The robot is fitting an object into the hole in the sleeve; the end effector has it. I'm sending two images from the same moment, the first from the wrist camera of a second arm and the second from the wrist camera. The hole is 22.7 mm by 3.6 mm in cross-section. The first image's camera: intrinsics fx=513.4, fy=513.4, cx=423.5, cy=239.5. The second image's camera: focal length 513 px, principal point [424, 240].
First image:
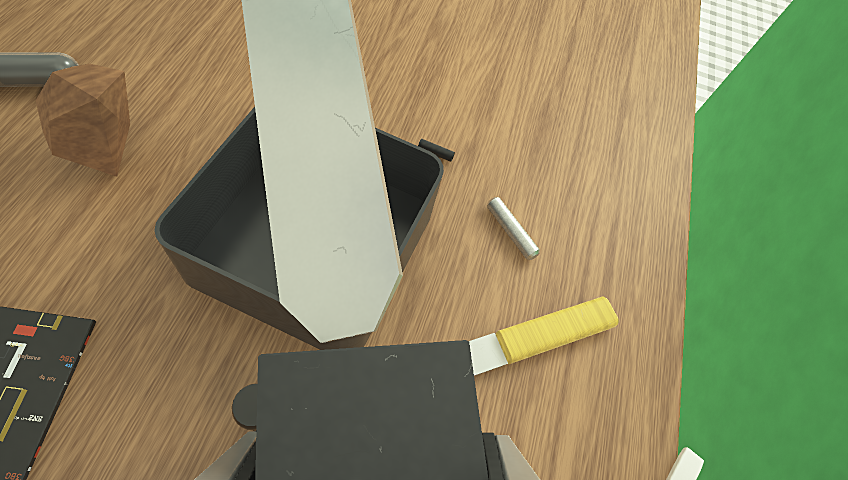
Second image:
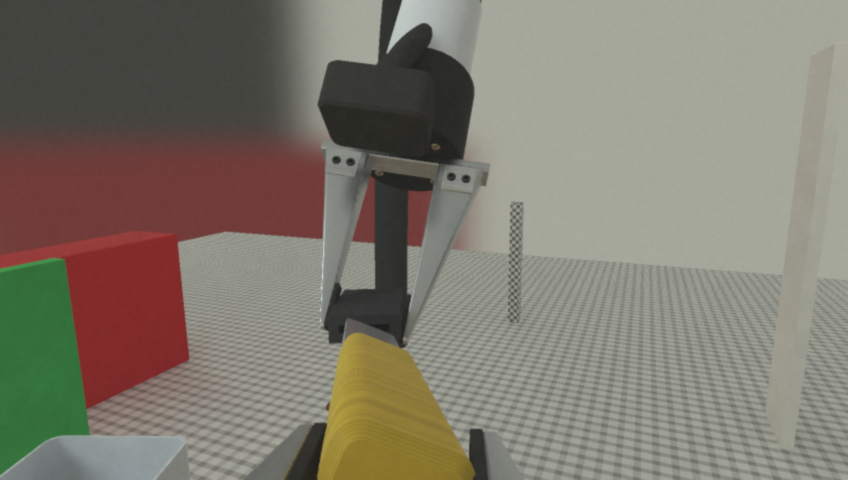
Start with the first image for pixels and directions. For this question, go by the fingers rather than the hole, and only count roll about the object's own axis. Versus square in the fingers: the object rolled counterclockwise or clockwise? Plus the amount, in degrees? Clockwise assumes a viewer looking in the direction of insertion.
Clockwise, 21°
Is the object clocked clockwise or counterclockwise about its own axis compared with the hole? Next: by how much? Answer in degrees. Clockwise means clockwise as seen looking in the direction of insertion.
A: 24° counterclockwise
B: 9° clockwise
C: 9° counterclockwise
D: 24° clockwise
D
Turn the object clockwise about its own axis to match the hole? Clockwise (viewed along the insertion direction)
No
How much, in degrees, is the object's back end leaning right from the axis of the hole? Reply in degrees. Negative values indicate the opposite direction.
-6
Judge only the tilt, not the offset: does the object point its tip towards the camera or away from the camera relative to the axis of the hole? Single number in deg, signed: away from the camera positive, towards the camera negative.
8
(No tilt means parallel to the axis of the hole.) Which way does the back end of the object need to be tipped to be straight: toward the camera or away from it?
The back end needs to be tipped away from the camera.
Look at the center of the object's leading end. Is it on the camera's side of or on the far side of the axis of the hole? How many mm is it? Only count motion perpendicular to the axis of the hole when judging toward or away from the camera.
Camera's side, 1.6 mm
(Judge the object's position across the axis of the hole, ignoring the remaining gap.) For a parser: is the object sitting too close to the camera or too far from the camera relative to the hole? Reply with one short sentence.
It is too close to the camera.
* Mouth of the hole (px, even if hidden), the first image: [365, 354]
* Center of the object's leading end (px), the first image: [348, 336]
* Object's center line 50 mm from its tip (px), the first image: [306, 70]
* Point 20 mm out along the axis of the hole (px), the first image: [358, 243]
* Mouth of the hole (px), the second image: [364, 328]
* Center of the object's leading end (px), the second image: [369, 326]
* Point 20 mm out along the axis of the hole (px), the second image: [359, 342]
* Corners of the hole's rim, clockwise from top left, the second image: [338, 325], [389, 324], [389, 331], [338, 333]
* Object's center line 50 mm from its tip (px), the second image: [373, 346]
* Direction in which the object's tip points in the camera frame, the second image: [-0.13, 0.03, 0.99]
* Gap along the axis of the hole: 2.8 mm
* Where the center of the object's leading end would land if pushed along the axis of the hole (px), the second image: [369, 325]
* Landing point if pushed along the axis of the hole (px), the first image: [349, 354]
